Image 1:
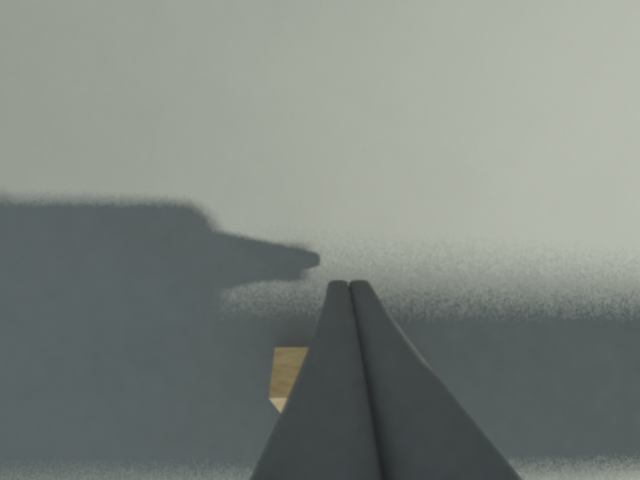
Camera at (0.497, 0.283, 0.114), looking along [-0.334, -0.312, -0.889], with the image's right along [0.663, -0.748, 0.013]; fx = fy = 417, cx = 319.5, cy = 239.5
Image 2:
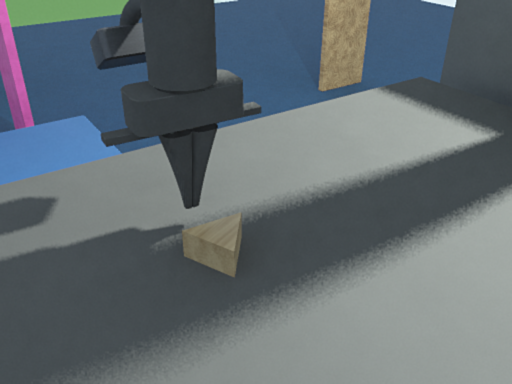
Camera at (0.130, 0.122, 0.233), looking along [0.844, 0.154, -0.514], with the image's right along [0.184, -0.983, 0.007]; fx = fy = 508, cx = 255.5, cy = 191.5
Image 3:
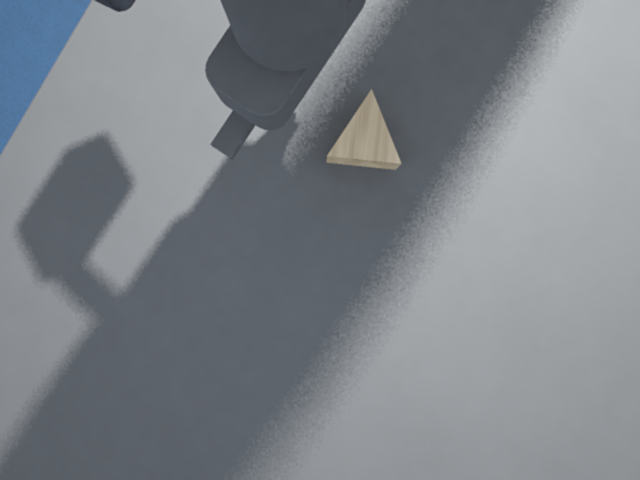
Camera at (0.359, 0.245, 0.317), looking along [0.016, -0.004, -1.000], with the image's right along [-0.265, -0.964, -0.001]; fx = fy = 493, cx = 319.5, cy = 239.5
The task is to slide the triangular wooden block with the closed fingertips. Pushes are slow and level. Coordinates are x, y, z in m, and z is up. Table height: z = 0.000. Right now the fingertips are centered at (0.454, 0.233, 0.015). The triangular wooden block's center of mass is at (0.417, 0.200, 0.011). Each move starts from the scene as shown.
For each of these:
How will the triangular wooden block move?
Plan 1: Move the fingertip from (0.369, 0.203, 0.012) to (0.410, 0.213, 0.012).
It slides, and turns clockwise by about 25° (seen from above).
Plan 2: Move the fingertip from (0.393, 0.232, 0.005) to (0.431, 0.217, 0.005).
It slides, and turns clockwise by about 55° (seen from above).
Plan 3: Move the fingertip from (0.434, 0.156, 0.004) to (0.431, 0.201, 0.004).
It slides, and turns counterclockwise by about 45° (seen from above).
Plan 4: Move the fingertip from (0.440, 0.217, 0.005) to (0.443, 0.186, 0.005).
It slides, and turns clockwise by about 15° (seen from above).
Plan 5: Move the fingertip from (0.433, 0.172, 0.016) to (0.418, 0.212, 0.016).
It slides, and turns counterclockwise by about 50° (seen from above).
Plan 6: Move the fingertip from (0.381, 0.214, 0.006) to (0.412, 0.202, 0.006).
It slides along with almost no turn.
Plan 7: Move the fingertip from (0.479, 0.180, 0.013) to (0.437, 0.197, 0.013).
It slides, and turns clockwise by about 10° (seen from above).
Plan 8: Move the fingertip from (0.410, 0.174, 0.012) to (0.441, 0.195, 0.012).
It slides, and turns counterclockwise by about 20° (seen from above).
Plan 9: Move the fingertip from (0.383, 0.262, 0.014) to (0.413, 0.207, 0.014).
It slides, and turns clockwise by about 25° (seen from above).
